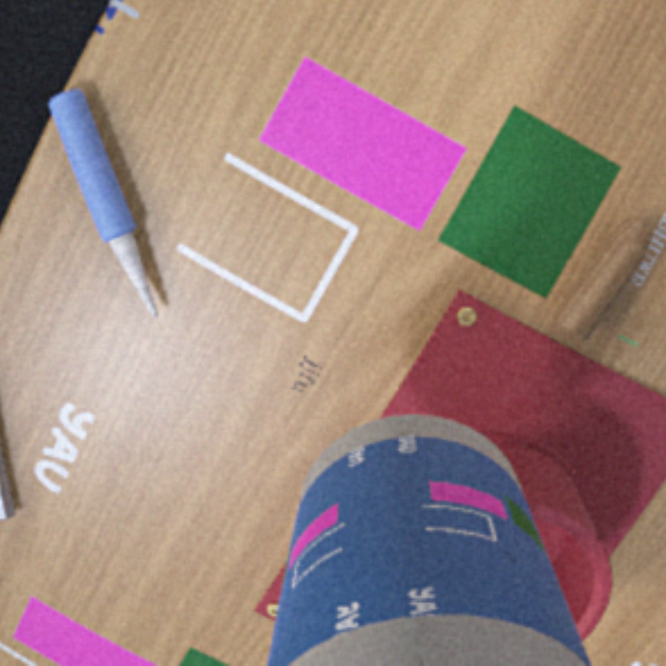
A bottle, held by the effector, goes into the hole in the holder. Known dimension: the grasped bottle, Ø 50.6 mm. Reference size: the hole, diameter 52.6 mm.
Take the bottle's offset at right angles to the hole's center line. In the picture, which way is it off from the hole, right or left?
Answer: left
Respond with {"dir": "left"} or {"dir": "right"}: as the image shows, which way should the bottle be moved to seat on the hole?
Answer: {"dir": "right"}
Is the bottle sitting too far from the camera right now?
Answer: No
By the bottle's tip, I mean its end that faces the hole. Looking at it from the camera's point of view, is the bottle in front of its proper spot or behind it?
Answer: front
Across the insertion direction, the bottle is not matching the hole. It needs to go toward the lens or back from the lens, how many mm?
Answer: Back from the lens, 39.8 mm.
